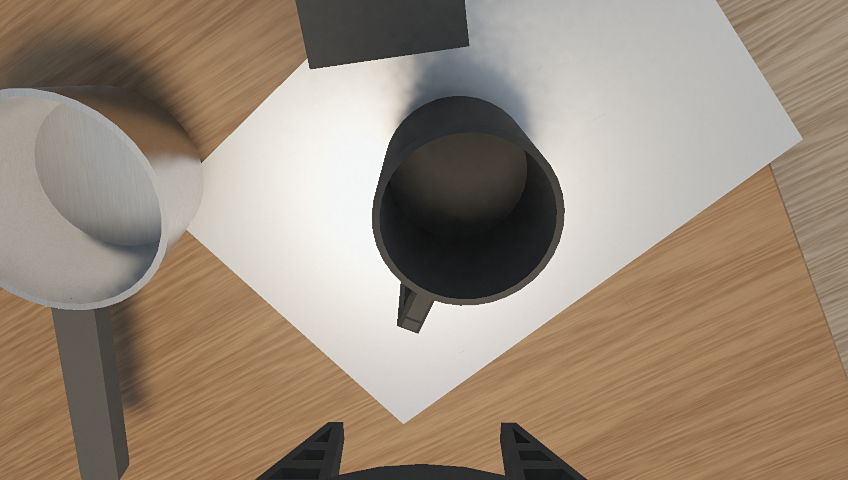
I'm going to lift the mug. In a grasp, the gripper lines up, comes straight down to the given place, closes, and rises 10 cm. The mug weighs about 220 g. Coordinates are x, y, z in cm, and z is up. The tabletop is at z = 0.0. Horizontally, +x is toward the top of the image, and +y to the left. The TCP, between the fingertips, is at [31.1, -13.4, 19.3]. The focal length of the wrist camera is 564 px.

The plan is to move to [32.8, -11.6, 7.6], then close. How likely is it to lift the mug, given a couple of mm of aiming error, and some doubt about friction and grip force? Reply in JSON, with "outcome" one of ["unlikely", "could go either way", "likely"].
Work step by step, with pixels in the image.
Open fingertips: [335, 223] and [429, 223]
Their height above the table: 7.6 cm
Way in: clear.
The fingers overlap it by 0.6 cm from their tips.
Width at the pads: 0.3 cm
Once gripped, the pads press on it head-on.
Weight: about 220 g
Center of mass: [456, 198], 3.9 cm horizontally from the middle of where it's gripped
The pads can hold that.
Answer: {"outcome": "likely"}
